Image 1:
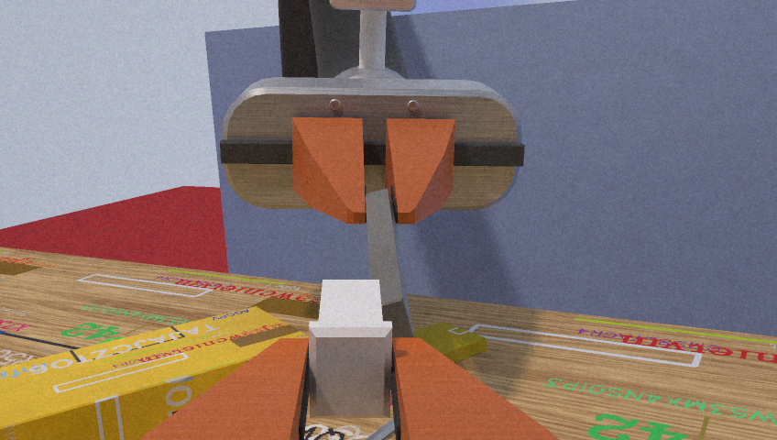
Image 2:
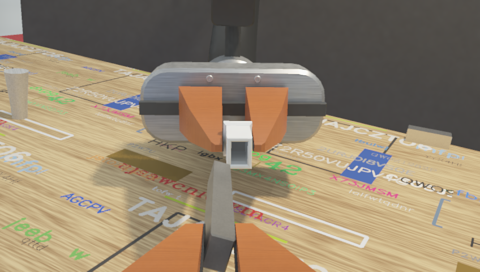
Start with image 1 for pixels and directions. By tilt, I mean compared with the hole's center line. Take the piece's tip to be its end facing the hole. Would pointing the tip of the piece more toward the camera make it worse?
No

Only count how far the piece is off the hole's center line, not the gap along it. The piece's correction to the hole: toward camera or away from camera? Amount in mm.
Toward camera, 8 mm.

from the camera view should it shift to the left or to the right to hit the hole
to the left

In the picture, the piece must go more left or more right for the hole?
More left

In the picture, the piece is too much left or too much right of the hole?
Too much right
